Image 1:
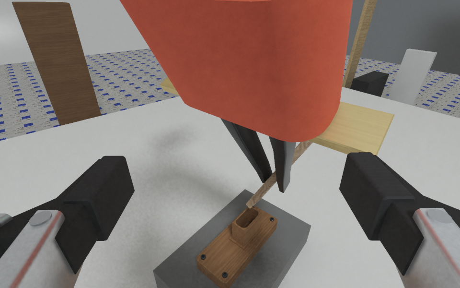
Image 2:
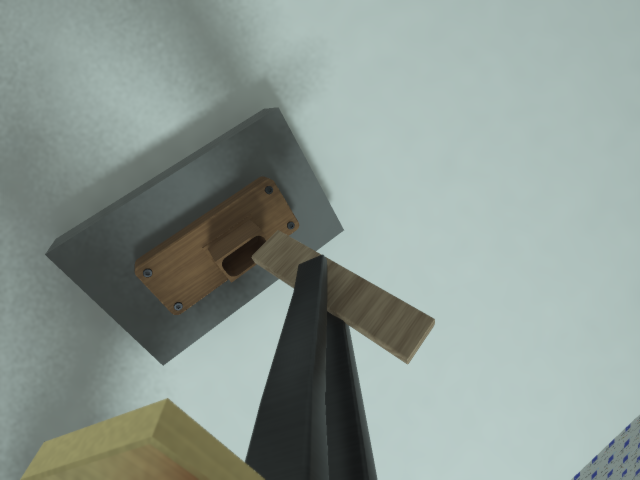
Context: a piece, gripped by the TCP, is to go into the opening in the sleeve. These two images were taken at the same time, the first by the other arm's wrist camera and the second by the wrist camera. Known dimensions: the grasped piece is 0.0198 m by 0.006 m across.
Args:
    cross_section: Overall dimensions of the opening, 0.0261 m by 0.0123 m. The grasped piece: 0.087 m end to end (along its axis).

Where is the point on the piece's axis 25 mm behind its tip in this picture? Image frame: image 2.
(302, 268)
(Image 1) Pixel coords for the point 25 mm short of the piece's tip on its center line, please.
(266, 186)
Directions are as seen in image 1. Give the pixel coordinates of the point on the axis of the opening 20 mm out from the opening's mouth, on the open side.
(248, 202)
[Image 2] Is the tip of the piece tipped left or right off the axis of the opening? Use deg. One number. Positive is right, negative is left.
-24.1
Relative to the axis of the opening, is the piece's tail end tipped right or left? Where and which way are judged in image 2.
Right
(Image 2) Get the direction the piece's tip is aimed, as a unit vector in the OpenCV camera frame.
[-0.75, -0.41, 0.52]
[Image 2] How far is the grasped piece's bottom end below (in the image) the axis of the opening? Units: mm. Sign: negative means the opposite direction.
-7.4
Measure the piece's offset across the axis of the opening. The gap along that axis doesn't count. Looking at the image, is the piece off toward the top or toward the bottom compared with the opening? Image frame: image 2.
It's off toward the top of the image.
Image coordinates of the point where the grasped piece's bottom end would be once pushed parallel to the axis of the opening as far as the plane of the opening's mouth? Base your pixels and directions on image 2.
(260, 240)
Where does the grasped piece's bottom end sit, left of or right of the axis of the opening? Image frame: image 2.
Right
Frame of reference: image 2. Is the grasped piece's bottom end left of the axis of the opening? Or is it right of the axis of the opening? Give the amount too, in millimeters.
8.1 mm right
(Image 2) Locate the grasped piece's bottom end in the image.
(266, 246)
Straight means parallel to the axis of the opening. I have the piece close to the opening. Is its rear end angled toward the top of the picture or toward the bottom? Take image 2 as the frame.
Bottom
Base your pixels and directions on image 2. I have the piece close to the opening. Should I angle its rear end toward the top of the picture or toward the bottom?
Top
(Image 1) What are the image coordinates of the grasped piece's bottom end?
(252, 202)
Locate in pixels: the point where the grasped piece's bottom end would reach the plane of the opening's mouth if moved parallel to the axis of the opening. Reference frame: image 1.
(251, 209)
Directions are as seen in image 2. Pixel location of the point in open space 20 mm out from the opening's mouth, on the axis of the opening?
(257, 269)
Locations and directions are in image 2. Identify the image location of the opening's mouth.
(246, 256)
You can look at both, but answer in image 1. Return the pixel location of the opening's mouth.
(247, 217)
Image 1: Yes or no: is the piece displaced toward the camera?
No
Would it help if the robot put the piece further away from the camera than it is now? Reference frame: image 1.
No
